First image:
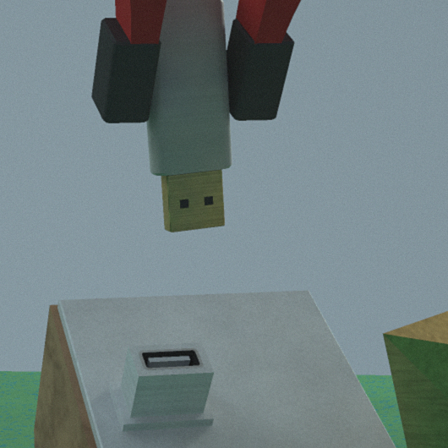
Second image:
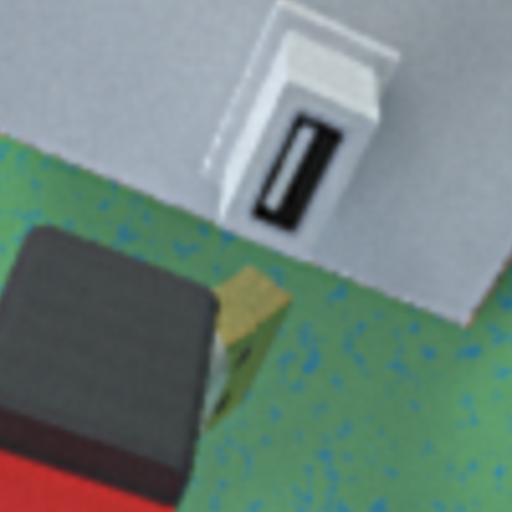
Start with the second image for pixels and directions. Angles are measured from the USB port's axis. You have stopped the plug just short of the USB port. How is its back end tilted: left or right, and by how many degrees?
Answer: Left, 28°

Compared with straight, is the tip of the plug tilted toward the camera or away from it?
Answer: The tip is tilted 6° away from the camera.

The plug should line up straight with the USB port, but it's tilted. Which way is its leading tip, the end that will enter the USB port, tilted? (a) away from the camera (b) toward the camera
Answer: a

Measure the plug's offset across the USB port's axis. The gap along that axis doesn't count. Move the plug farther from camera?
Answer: Yes

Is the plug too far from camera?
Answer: No

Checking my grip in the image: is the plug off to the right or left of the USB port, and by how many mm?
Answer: Left, 3.8 mm

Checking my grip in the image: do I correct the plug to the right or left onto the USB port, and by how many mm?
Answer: Right, 3.8 mm

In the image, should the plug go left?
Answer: No
